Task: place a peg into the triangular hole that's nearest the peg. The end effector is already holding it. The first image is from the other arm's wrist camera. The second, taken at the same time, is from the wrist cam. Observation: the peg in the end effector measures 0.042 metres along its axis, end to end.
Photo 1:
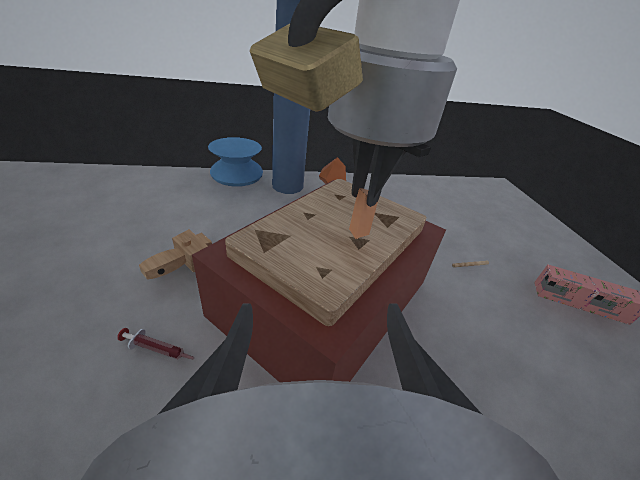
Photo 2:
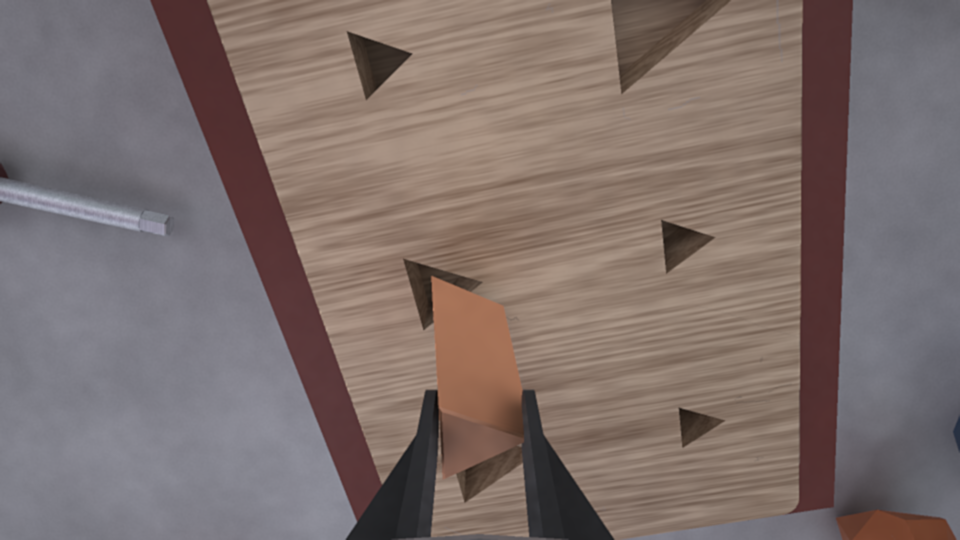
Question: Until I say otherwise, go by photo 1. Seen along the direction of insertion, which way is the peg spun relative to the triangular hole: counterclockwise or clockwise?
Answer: It's spun clockwise.

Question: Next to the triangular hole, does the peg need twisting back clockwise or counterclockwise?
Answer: counterclockwise

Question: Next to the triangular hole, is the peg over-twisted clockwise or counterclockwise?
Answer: clockwise

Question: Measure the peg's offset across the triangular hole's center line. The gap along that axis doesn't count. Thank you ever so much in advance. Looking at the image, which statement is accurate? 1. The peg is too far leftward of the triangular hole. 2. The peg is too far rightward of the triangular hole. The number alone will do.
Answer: 1

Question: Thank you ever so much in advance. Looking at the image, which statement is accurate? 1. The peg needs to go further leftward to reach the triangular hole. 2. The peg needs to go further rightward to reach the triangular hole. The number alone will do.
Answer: 2

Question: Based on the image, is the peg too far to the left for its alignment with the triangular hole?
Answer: Yes

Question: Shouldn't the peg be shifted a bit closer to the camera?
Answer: Yes

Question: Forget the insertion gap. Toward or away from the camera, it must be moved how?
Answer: Toward the camera

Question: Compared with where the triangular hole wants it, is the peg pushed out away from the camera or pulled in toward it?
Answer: Pushed out

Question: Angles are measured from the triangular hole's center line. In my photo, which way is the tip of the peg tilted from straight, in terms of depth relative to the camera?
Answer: Toward the camera

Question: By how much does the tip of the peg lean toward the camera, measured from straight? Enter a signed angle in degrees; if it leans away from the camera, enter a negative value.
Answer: 11°
